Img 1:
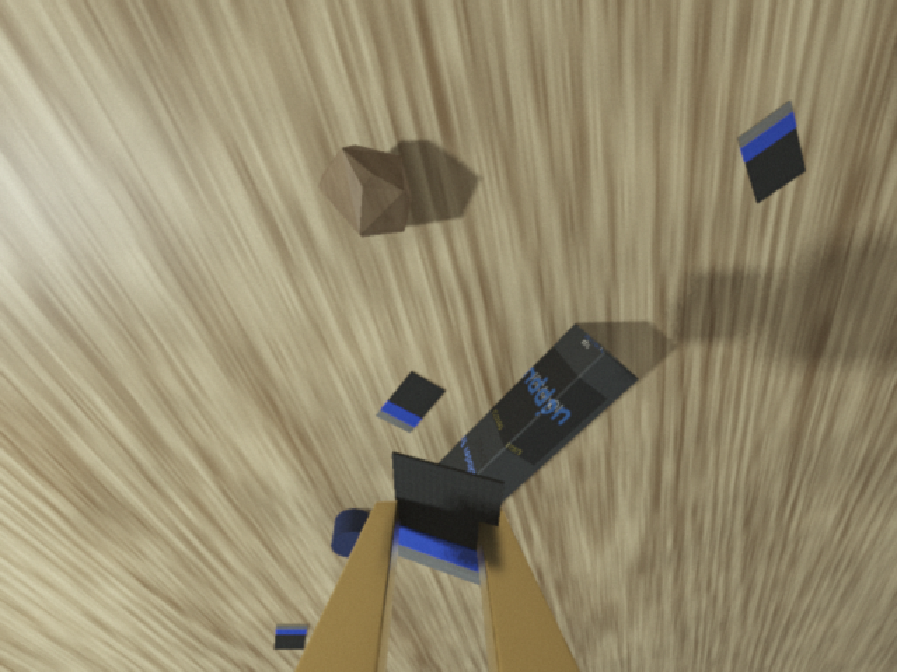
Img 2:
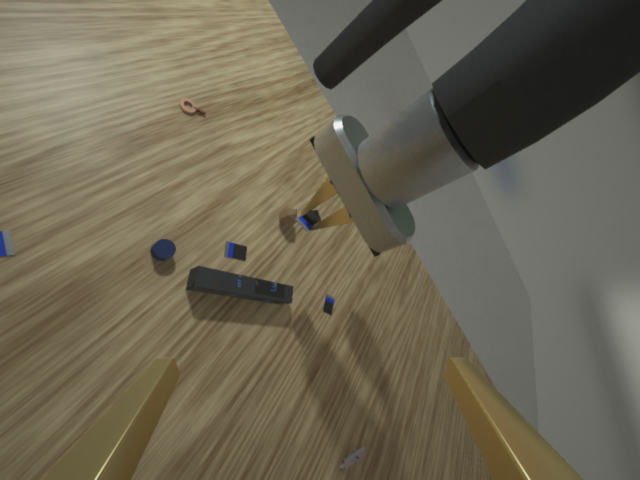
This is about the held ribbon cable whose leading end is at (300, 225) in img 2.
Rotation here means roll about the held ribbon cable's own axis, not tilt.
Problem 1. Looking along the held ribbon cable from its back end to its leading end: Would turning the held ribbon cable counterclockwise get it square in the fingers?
Yes
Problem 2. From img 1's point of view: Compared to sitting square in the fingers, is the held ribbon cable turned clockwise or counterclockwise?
Clockwise
